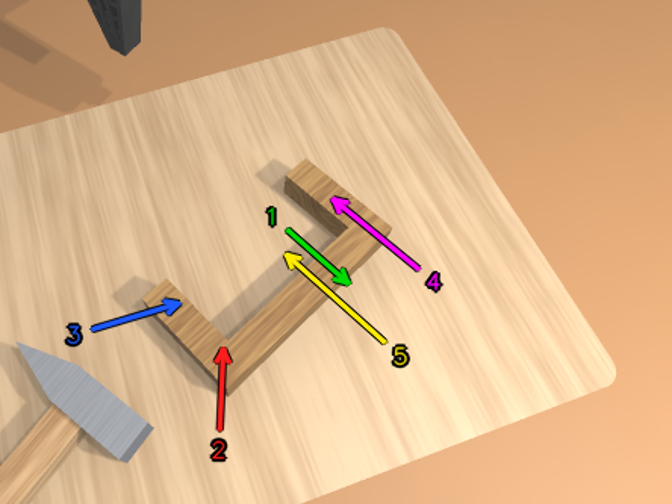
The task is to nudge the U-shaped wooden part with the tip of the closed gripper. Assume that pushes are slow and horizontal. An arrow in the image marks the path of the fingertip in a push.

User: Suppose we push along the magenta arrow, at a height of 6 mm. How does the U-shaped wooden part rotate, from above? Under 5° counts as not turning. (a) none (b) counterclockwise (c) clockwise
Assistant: b
